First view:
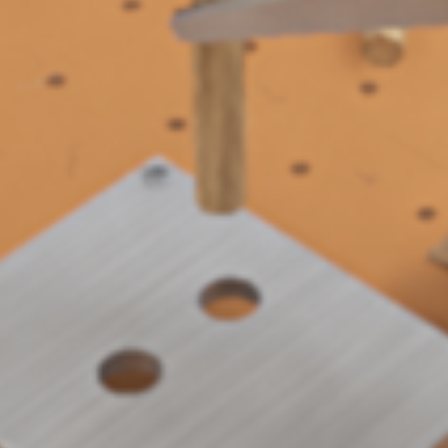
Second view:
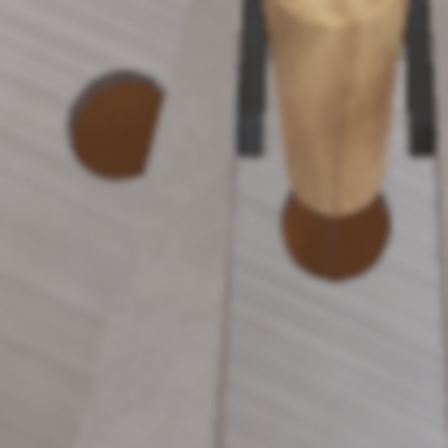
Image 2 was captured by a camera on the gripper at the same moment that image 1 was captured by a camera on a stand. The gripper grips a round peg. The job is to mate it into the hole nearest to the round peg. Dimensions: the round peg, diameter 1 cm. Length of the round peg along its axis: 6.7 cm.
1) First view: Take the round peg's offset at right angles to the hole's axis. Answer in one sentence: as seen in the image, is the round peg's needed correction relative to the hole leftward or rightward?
Its needed correction is rightward.
